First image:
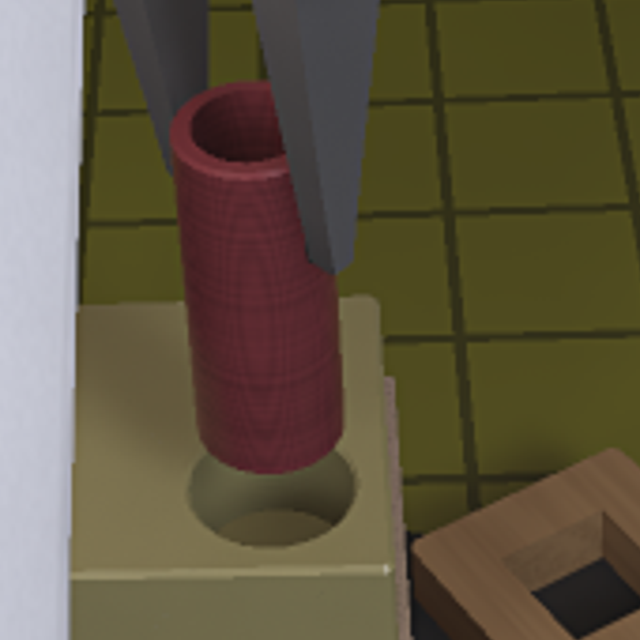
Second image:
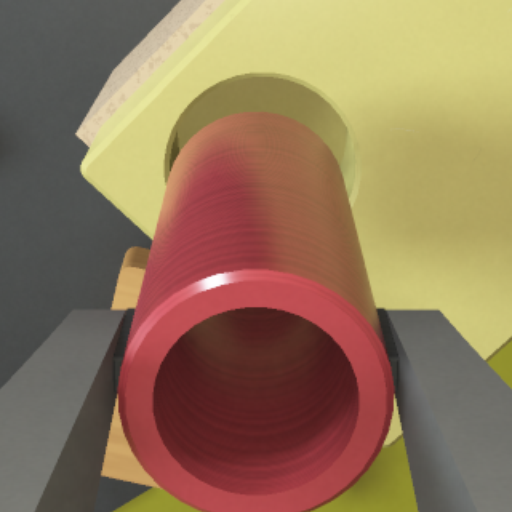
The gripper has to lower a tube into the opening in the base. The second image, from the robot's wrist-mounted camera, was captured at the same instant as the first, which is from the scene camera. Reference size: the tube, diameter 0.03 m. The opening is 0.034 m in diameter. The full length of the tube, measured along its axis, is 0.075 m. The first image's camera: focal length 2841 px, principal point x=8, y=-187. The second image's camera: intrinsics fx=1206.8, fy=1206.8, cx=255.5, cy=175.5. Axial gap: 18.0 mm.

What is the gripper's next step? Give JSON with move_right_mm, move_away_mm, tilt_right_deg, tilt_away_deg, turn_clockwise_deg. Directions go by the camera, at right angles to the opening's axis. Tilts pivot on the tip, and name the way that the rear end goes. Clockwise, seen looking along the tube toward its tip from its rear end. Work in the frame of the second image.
{"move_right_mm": 1.2, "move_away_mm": 0.0, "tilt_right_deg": 0, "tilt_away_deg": 0, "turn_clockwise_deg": 0}
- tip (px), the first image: x=270, y=420
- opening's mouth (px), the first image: x=271, y=483
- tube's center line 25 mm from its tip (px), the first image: x=263, y=327
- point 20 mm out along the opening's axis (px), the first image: x=265, y=410
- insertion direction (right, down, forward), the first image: [0.10, 0.85, 0.52]
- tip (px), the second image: x=256, y=198
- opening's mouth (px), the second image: x=262, y=169
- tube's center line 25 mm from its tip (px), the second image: x=256, y=248
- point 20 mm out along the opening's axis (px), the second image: x=263, y=202
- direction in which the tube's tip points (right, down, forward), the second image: [0.00, -0.28, 0.96]
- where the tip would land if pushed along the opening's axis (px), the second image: x=256, y=169
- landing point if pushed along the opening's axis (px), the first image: x=275, y=486
